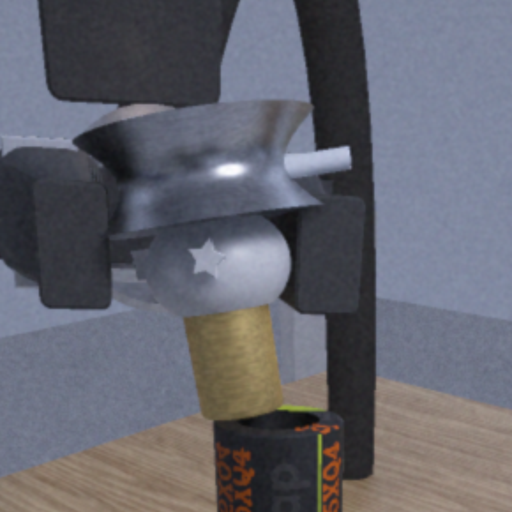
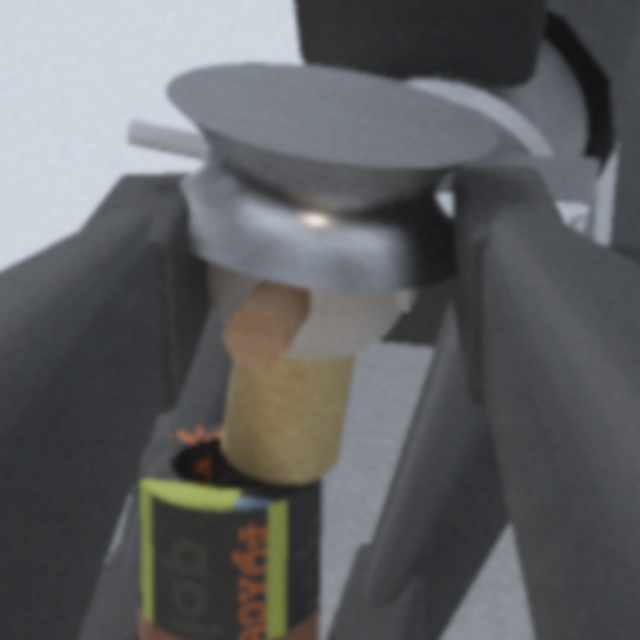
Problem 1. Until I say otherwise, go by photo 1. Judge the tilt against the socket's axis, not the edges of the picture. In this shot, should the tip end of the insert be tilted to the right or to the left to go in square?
It should be tilted to the left.
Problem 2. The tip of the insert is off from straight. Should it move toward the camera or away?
away
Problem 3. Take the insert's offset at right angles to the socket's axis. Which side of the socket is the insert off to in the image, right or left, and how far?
Left, 5.7 mm
